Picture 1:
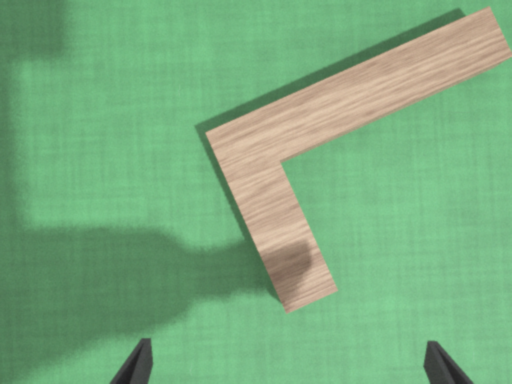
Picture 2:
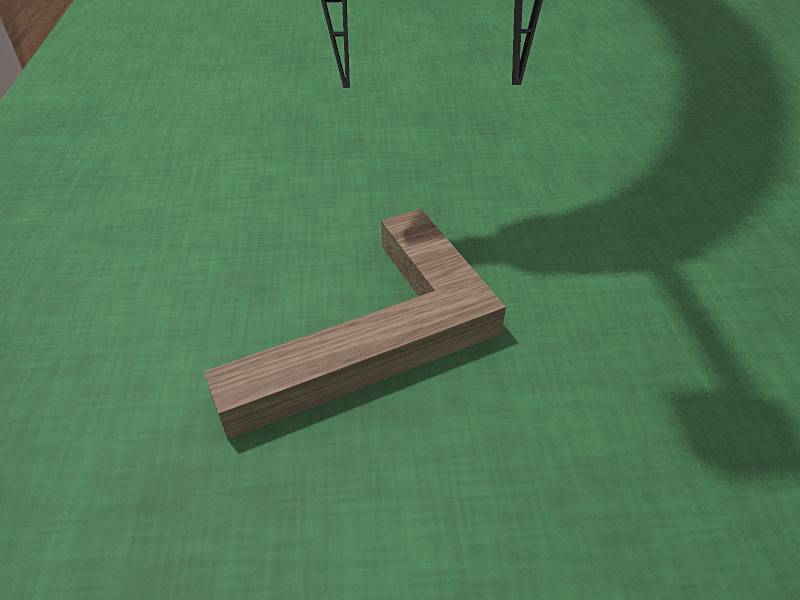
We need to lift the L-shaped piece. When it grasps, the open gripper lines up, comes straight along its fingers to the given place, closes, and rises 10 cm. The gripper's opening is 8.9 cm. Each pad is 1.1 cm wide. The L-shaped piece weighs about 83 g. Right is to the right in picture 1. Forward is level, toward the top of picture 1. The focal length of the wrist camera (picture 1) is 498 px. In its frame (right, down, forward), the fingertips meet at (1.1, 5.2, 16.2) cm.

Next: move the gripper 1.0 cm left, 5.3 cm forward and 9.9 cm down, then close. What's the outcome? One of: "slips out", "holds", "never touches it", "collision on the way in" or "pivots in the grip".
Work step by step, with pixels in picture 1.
Open fingertips: (173, 197) and (341, 199)
Their height above the table: 0.7 cm
Way in: clear.
The fingers overlap it by 1.8 cm from their tips.
Width at the pads: 3.7 cm
Once gripped, the pads press on it head-on.
Weight: about 83 g
Center of mass: (332, 141)
The pads can hold that.
Answer: holds
